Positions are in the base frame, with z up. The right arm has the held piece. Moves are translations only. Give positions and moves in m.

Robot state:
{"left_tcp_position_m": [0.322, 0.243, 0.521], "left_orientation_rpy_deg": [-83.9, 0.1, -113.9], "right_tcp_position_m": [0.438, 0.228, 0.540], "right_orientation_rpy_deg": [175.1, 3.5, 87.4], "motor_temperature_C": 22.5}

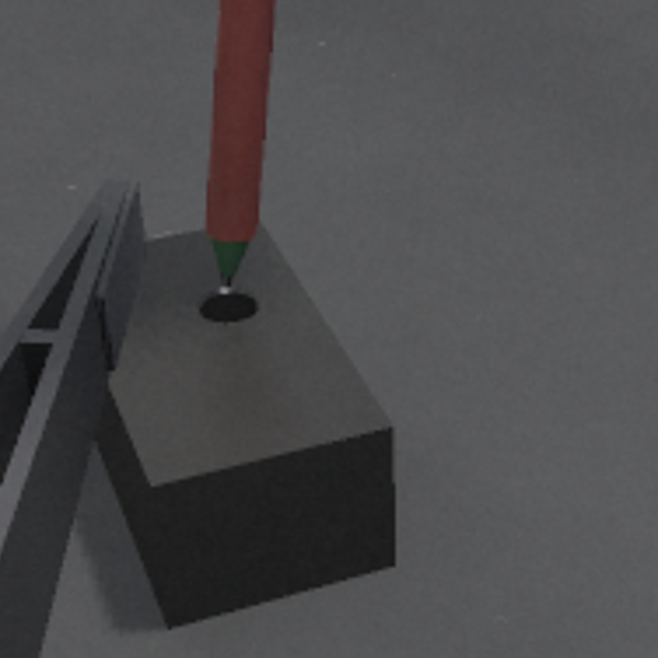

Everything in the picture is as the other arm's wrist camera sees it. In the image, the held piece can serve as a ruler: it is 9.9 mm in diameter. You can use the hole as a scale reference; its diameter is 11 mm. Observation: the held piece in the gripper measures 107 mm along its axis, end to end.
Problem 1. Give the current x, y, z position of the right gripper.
[0.438, 0.228, 0.540]
